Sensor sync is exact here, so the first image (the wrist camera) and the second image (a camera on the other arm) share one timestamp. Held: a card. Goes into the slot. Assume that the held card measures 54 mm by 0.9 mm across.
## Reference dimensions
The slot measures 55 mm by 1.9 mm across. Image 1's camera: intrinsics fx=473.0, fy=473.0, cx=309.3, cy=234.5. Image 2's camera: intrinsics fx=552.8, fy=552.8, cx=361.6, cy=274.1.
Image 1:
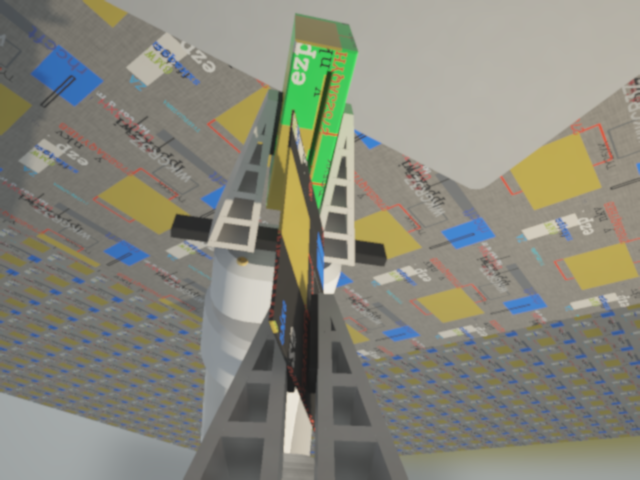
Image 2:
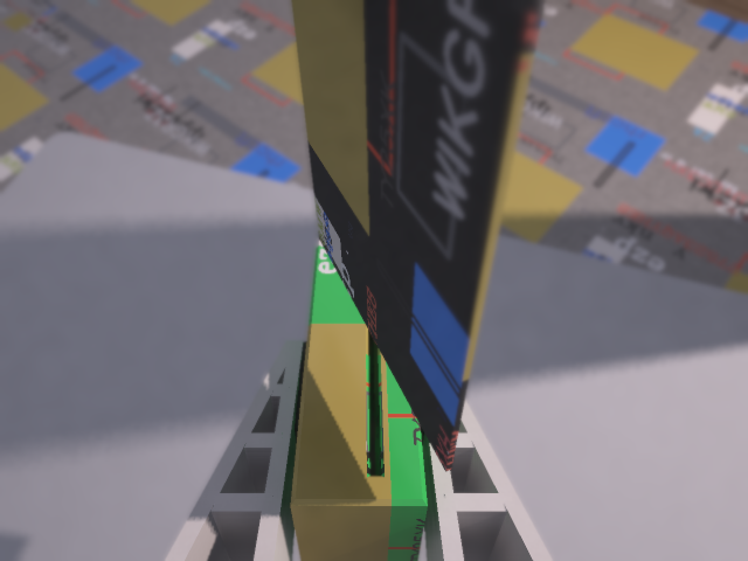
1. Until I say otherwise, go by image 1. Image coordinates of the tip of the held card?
(309, 176)
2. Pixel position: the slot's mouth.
(313, 144)
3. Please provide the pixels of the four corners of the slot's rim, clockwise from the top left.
(326, 72), (332, 73), (302, 204), (297, 203)
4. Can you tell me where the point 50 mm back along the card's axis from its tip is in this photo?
(305, 278)
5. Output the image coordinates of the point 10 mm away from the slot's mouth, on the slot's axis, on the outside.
(314, 157)
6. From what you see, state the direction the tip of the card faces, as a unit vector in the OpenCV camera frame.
[0.02, -0.67, 0.75]
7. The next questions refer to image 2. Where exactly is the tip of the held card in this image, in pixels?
(373, 333)
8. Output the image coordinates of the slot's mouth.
(373, 344)
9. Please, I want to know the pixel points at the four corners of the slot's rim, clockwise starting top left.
(367, 256), (375, 256), (381, 471), (369, 471)
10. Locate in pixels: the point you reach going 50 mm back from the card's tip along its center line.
(366, 52)
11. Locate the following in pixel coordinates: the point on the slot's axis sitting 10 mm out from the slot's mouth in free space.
(373, 309)
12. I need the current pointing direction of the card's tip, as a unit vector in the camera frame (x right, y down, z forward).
[0.03, 0.69, 0.72]
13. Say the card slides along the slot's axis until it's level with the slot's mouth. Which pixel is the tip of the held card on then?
(372, 374)
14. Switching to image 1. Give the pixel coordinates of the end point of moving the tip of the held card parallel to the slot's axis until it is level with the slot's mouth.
(308, 161)
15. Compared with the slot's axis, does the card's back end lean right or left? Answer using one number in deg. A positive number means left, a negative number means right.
3
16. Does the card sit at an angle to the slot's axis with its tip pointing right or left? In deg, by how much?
right, 3°
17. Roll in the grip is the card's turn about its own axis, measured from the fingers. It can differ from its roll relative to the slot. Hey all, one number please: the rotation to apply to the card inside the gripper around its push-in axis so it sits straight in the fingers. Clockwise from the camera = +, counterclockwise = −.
13°
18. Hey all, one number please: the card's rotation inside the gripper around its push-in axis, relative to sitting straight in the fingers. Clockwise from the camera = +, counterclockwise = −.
-13°
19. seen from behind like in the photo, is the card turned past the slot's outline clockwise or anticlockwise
anticlockwise
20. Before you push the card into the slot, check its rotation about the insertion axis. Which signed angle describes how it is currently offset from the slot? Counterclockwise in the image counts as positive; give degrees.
+23°
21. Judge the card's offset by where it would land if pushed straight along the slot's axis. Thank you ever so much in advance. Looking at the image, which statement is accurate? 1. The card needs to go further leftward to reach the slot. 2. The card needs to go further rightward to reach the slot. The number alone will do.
2
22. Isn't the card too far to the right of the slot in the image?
No
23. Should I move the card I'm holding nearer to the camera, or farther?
I should move it nearer.
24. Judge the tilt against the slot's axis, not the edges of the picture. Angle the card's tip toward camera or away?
away
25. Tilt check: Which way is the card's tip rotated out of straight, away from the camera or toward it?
The tip is rotated 4° toward the camera.
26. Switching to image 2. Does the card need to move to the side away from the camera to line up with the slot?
Yes
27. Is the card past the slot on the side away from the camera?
No
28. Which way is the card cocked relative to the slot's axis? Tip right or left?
right
